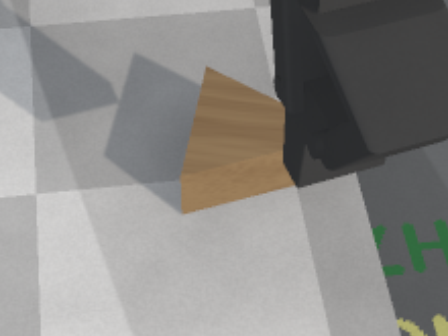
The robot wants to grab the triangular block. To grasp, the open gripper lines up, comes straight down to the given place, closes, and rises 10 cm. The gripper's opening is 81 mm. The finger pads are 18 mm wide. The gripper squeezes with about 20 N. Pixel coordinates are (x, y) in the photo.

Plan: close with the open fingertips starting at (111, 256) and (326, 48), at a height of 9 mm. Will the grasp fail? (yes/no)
no
